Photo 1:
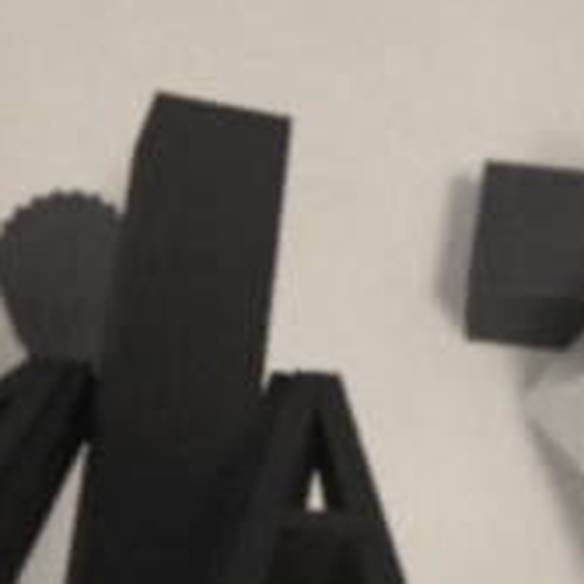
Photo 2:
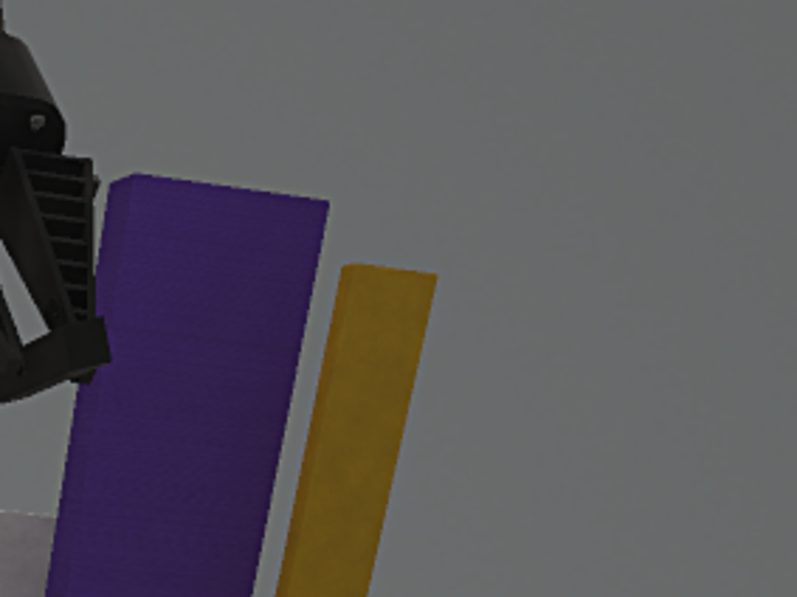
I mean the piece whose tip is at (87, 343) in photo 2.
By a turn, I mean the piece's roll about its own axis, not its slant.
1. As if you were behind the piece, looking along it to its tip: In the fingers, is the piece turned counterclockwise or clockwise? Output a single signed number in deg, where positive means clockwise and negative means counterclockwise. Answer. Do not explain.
19
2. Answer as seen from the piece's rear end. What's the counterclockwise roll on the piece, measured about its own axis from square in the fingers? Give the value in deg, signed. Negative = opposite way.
-19
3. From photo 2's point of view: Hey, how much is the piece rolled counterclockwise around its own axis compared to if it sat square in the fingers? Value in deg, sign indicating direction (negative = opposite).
19
